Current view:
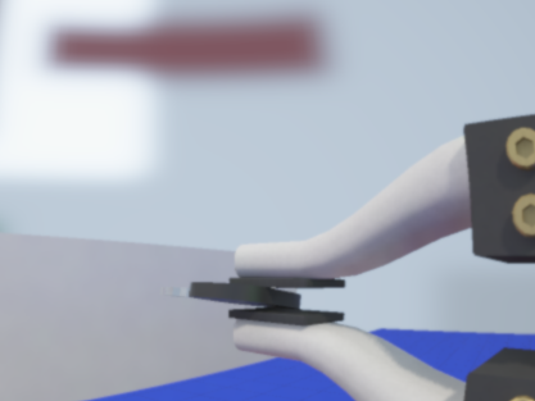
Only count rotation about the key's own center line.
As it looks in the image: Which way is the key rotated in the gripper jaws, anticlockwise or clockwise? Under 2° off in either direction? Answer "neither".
clockwise
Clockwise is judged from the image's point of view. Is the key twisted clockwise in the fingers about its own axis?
yes
